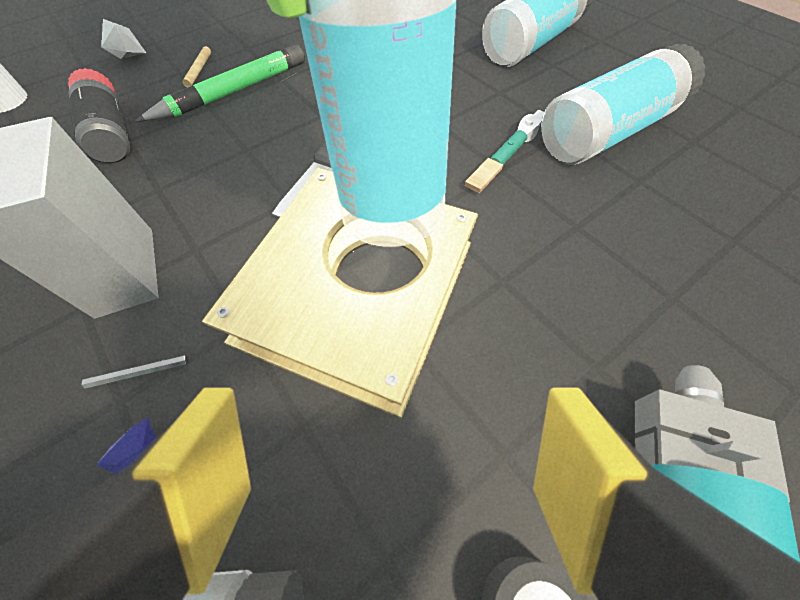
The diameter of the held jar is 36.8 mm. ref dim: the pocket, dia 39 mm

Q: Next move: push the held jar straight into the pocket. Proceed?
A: Not yet. Tilt the held jar's rear end 8° toward the viewer, pivoting on its leading end. Move the held jar 6.7 mm to the left and 5.0 mm toward the viewer. Then push it straight in.
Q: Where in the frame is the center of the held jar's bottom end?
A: x=393, y=215
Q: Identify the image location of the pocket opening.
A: x=377, y=247
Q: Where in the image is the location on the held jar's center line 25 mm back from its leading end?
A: x=388, y=152
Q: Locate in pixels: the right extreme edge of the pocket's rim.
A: x=427, y=244
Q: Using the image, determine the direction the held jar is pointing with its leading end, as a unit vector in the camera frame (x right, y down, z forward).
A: [0.06, 0.62, 0.78]
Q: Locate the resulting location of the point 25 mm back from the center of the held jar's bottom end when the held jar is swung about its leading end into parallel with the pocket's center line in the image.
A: x=391, y=158
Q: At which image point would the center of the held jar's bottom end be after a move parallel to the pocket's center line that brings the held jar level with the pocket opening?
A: x=394, y=236
